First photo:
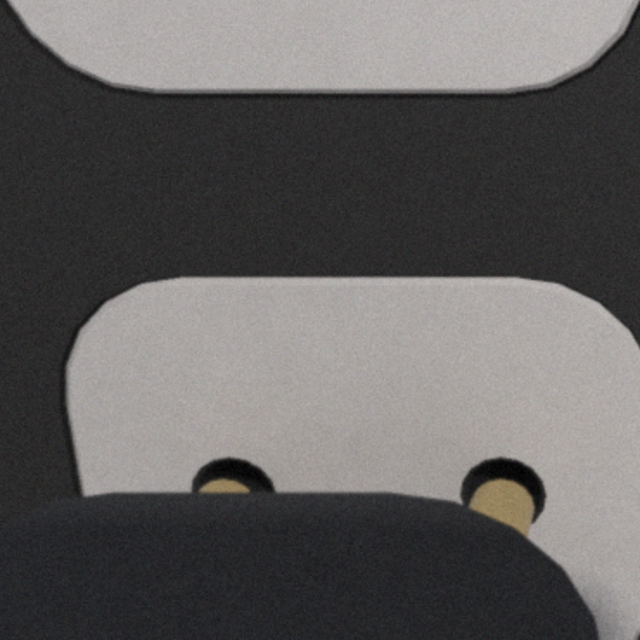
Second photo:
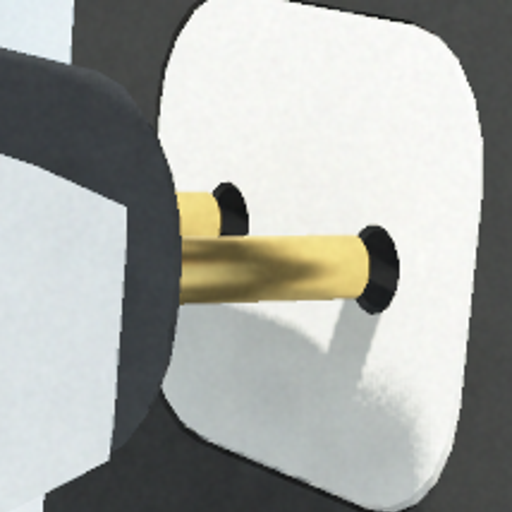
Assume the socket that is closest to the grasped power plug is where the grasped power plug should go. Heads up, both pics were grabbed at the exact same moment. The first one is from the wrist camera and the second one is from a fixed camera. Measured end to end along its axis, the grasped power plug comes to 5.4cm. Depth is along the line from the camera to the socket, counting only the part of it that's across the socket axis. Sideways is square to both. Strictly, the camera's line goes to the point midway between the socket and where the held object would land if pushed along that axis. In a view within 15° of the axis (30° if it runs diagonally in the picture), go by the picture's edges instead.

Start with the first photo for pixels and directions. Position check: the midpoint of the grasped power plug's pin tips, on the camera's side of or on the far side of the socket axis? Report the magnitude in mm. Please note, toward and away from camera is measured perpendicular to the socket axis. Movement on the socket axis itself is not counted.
0.4 mm to the camera's side
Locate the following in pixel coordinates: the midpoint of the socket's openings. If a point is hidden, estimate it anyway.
[368, 495]
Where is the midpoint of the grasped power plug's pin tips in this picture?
[366, 503]
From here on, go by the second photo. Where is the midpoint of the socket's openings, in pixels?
[297, 245]
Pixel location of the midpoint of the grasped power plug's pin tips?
[280, 243]
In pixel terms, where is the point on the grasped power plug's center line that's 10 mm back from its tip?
[157, 245]
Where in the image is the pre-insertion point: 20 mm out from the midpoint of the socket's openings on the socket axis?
[48, 251]
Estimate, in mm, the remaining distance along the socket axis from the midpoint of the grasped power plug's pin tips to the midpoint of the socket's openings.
1.6 mm
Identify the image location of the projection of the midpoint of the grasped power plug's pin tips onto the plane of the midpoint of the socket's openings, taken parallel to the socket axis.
[299, 242]
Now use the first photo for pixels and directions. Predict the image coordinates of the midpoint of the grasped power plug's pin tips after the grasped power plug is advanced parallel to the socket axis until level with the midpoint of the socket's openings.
[372, 491]
